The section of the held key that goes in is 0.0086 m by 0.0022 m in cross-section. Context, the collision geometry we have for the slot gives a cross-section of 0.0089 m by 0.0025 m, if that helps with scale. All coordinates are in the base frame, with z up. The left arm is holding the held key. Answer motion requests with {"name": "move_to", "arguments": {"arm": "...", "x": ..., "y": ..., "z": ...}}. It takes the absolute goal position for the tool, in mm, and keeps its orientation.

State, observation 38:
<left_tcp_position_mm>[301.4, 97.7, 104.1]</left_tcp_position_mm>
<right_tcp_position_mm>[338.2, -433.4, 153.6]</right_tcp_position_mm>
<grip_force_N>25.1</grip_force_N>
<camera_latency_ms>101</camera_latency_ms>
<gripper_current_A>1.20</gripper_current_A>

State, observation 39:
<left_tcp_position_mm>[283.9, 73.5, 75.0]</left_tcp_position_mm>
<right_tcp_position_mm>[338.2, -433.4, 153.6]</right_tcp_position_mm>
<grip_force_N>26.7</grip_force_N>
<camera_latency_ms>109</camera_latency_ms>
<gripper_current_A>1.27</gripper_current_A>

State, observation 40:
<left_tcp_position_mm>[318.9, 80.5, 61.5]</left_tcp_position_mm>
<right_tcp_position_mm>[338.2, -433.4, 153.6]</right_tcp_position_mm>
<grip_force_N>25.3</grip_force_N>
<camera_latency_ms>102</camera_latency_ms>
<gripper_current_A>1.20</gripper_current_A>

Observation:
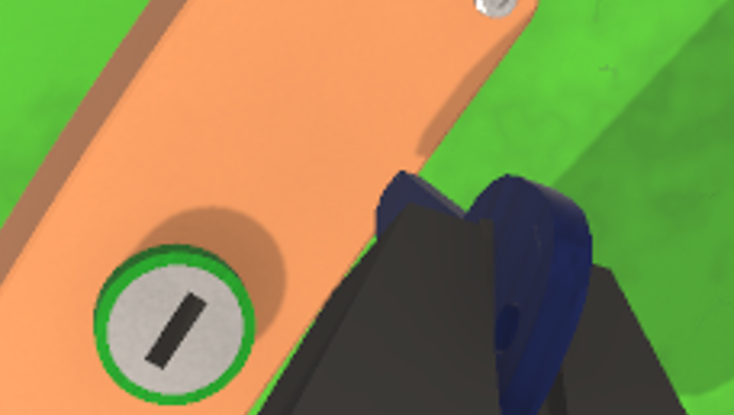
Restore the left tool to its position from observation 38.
{"name": "move_to", "arguments": {"arm": "left", "x": 301.4, "y": 97.7, "z": 104.1}}

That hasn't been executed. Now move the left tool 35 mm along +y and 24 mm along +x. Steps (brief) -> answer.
Now at [318.9, 80.5, 61.5]
Move by [24.0, 35.0, 0.0]
x: 318.9 + 24.0 = 342.9
y: 80.5 + 35.0 = 115.5
z: 61.5 + 0.0 = 61.5
=> {"name": "move_to", "arguments": {"arm": "left", "x": 342.9, "y": 115.5, "z": 61.5}}
